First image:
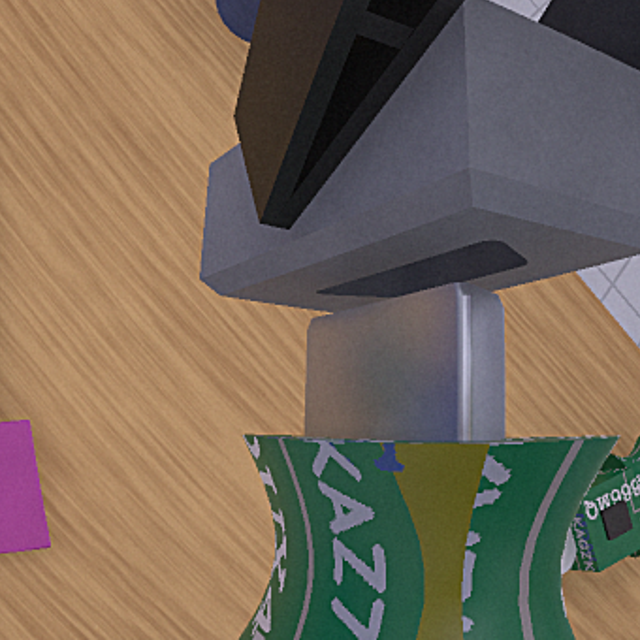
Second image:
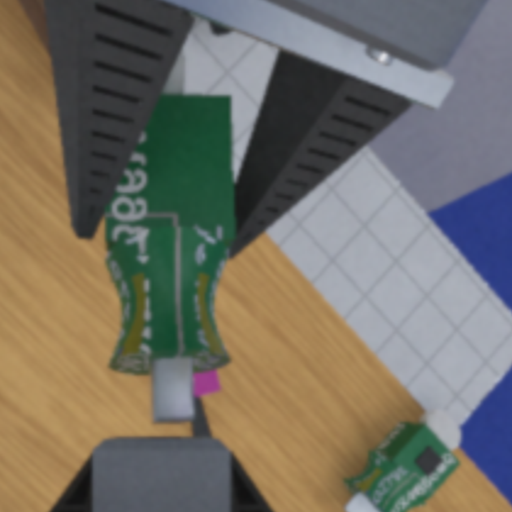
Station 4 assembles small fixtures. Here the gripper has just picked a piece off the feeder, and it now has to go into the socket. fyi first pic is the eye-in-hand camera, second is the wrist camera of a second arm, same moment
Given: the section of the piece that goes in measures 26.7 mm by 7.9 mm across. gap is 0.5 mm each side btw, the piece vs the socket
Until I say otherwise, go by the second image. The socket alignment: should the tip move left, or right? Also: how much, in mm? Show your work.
Tip at (170, 422), socket at (160, 437)
Gap along the axis ≈ 3.2 mm
Pushed straight in, it lands at (170, 437)
Its miss has a component of 10.0 px right
Scale that way ≈ 4.65 px/mm
Offset = 10.0 / 4.65 = 2.2 mm
So: Left, 2.2 mm
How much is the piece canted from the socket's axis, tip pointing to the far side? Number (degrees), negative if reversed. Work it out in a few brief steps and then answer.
If it were straight, the piece would be seen about 90° from end-on
It's seen about 91° from end-on
Its tail end leans 91 - 90 = 1° to the far side, so its tip points to the near side
So: -1
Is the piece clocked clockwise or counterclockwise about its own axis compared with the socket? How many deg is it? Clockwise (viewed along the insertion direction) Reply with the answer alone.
Counterclockwise, 3°
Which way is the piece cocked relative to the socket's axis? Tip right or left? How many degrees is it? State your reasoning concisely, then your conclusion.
Tip at (170, 422)
50 mm back along its center line: (164, 190)
If it were straight, that would be at (170, 188)
The difference has a component of 5.9 px left
At about 4.66 px/mm, that's 5.9 / 4.66 = 1.3 mm
Its tail end leans asin(1.3 / 50) = 1° that way, so its tip points right
So: Right, 1°
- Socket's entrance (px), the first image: (425, 276)
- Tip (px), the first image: (407, 306)
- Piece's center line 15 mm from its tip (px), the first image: (405, 468)
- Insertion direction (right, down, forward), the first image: [0.04, -0.94, 0.35]
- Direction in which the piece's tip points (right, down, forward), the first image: [0.02, -0.95, 0.33]
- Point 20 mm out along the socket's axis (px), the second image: (160, 344)
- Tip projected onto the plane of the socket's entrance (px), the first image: (407, 273)
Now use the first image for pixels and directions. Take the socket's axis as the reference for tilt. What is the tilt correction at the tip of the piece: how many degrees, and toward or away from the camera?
2° away from the camera
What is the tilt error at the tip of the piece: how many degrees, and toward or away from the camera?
2° toward the camera
